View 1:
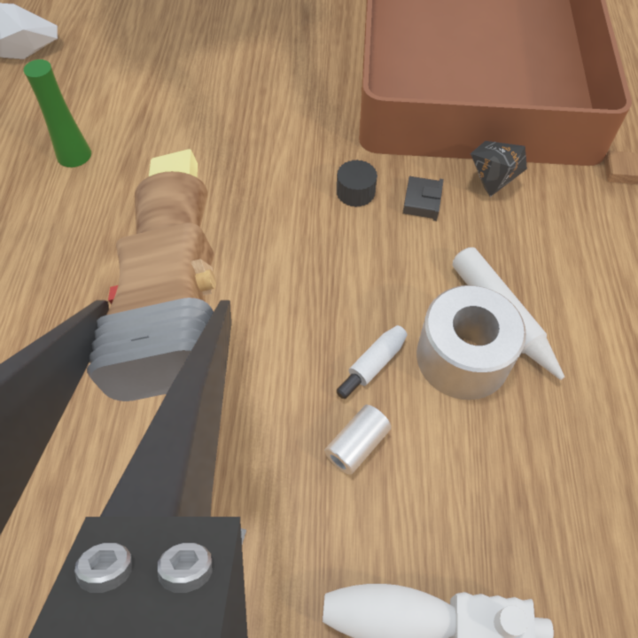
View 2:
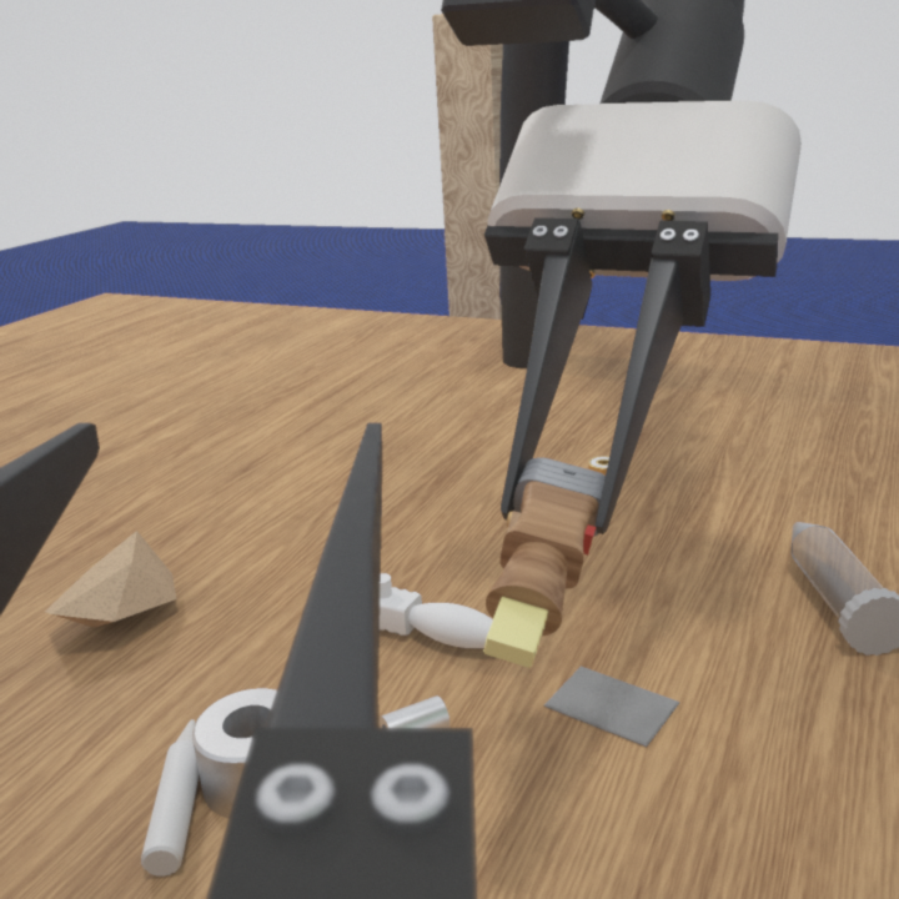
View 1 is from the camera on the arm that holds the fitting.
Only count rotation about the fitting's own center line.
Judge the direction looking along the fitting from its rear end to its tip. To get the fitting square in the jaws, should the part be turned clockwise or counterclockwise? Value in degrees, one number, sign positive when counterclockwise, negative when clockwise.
-13.0
